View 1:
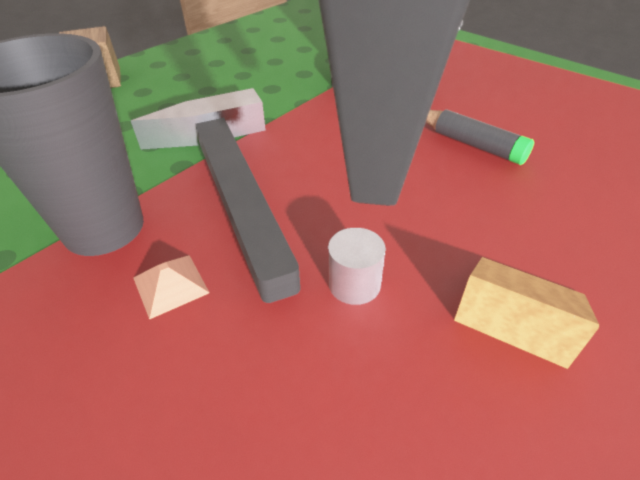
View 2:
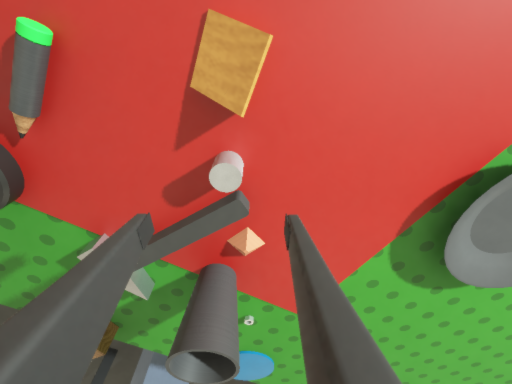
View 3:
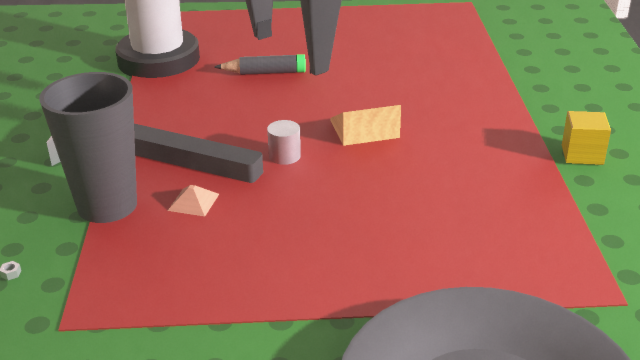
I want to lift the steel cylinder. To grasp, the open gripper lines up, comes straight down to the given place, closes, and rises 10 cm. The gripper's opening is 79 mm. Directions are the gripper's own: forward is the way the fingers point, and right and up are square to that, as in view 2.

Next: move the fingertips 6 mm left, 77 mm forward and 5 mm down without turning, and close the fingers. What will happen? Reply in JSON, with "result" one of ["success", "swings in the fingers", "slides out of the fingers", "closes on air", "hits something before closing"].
{"result": "success"}

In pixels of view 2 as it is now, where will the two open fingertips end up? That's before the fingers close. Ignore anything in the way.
[179, 172] and [267, 173]

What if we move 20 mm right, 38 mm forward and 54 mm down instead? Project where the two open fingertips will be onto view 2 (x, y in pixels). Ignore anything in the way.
[206, 244] and [298, 244]

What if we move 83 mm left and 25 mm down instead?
[31, 251] and [153, 252]

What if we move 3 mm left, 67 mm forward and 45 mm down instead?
[186, 216] and [270, 216]

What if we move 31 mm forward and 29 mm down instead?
[175, 227] and [277, 227]
